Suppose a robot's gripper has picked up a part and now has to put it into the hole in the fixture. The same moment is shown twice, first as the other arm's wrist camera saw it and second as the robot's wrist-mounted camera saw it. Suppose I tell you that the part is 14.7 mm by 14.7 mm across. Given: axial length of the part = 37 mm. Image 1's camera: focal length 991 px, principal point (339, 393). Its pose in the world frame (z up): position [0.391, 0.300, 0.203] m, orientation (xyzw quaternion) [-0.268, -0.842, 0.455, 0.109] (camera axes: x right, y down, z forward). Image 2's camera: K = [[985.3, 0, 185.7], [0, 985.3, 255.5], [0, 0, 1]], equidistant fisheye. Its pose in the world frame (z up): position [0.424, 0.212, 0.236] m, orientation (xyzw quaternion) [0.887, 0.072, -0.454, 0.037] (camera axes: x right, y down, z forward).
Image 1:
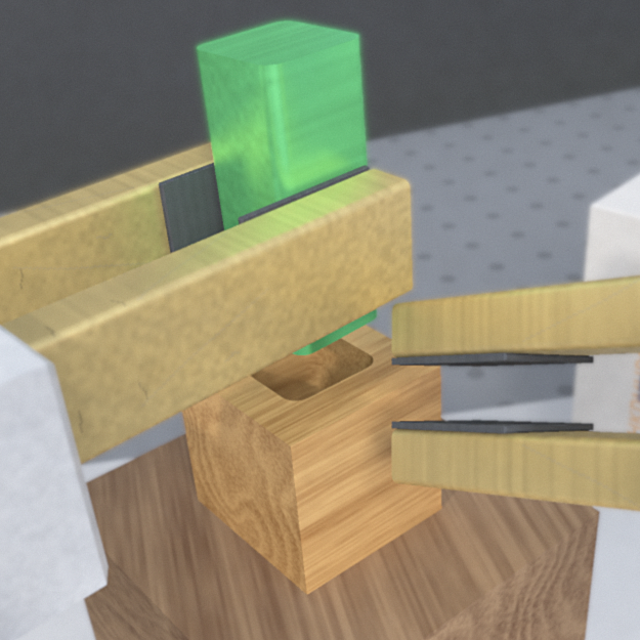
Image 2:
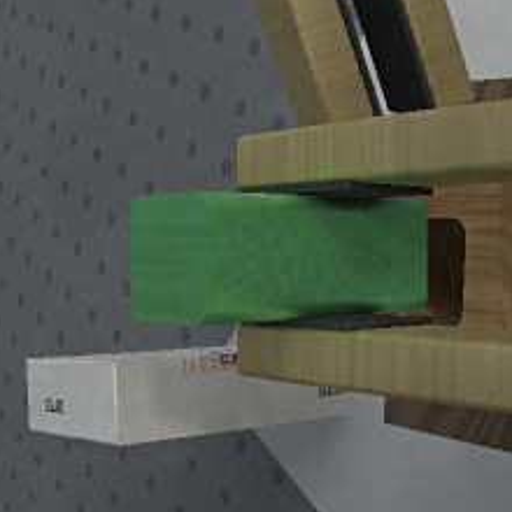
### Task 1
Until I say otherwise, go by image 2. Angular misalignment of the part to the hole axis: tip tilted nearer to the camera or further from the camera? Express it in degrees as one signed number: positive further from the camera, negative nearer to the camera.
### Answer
1
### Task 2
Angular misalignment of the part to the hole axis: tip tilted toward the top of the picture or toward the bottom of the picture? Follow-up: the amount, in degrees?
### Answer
Up, 1°
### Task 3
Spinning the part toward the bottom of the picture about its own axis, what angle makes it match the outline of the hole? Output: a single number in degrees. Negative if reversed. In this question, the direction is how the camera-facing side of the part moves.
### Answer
3
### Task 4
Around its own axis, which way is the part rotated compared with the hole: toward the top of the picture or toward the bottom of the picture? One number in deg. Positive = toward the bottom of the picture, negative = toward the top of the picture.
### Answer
-3
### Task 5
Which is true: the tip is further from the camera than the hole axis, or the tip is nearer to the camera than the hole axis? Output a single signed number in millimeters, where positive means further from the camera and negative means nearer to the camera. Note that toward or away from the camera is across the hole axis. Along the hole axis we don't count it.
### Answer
-0.5
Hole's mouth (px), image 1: (303, 361)
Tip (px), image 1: (307, 318)
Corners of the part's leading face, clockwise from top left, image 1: (232, 322), (312, 282), (383, 314), (302, 359)
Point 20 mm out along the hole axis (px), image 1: (291, 232)
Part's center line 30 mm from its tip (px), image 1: (283, 100)
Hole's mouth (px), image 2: (421, 271)
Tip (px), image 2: (386, 254)
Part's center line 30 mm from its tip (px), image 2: (214, 257)
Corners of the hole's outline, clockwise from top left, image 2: (384, 215), (466, 218), (461, 331), (380, 319)
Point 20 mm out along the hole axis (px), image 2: (321, 272)
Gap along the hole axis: 8.1 mm
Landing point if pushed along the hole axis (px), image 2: (424, 254)
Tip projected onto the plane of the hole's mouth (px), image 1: (312, 368)
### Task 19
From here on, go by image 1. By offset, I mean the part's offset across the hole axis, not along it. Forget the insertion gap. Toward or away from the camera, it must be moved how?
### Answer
Away from the camera
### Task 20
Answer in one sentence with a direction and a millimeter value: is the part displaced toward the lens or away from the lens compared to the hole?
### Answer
It is displaced 2.2 mm toward the lens.
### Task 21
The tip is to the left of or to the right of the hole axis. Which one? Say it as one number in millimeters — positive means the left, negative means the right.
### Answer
-1.1
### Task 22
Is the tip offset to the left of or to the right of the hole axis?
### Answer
Right
